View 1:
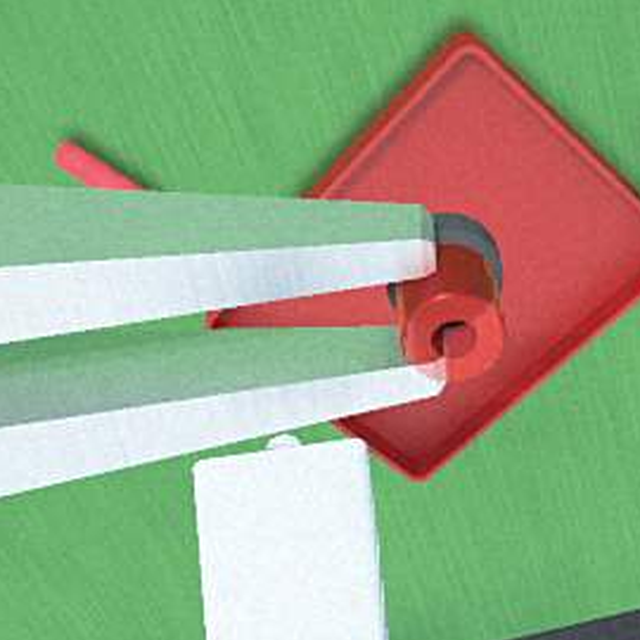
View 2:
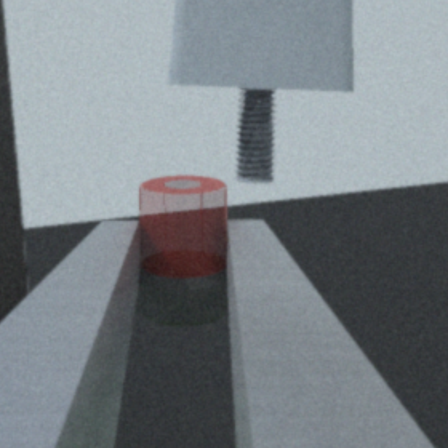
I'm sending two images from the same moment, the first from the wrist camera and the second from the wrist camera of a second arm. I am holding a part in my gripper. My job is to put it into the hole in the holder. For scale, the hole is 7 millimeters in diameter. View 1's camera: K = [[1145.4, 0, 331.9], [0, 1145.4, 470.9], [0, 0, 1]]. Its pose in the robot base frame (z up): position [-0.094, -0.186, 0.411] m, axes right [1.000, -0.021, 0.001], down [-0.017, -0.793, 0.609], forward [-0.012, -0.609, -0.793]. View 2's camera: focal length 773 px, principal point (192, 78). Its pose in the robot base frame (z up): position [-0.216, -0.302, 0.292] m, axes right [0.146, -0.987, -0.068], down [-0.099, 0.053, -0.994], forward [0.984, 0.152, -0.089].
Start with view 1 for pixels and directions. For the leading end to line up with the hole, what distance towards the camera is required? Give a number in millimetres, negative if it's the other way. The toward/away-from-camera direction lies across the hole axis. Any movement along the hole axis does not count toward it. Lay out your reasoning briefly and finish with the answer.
View 1: leading end at (284, 448), hole at (454, 339)
View 2: leading end at (254, 180), hole at (183, 184)
Let g be the gap along the axis, d the offset away from view 1's camera, and s the offset to the right in view 1
s ≈ -27.2 mm
In view 1 it looks 12.2 mm out along the axis: 0.57 g + 0.81 d + 0.11 s = 12.2
In view 2 it looks 0.4 mm out along the axis: 0.97 g - 0.03 d + 0.22 s = 0.4
Solving: g = 7.0 mm, d = 13.8 mm
=> 13.8
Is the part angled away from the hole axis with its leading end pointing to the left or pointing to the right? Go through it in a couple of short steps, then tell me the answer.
Leading end at (284, 448)
30 mm back along its center line: (297, 592)
If it were straight, that would be at (280, 587)
The difference has a component of 16.4 px to the right
At about 7.25 px/mm, that's 16.4 / 7.25 = 2.3 mm
Its tail end leans asin(2.3 / 30) = 4° that way, so its leading end points to the left
=> left
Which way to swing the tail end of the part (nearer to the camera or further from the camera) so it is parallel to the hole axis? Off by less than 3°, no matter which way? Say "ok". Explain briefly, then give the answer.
If it were straight, the part would be seen about 40° from end-on
It's seen about 42° from end-on
Its tail end leans 42 - 40 = 2° further from the camera, so its leading end points nearer to the camera
=> ok
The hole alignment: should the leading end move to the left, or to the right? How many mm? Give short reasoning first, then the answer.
Leading end at (284, 448), hole at (454, 339)
Gap along the axis ≈ 7.0 mm
Pushed straight in, it lands at (285, 420)
Its miss has a component of 172.8 px to the left
Scale that way ≈ 6.36 px/mm
Offset = 172.8 / 6.36 = 27.2 mm
=> right, 27.2 mm
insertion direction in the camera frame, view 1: [-0.01, -0.65, 0.76]
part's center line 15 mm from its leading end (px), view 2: (258, 79)
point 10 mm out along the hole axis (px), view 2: (182, 130)
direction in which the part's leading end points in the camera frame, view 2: [-0.04, 1.00, 0.02]
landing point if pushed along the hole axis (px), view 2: (254, 226)
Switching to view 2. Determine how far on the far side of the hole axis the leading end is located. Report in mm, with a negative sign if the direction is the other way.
-28.1
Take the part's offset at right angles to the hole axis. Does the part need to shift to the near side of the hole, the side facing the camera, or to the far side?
far
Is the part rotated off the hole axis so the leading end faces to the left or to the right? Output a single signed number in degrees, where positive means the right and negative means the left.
-3
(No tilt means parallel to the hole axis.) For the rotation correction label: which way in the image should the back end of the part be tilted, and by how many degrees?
Left, 3°
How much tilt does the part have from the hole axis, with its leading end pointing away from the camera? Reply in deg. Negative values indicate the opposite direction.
-4
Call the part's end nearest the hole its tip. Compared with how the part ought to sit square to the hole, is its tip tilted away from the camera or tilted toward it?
Toward it
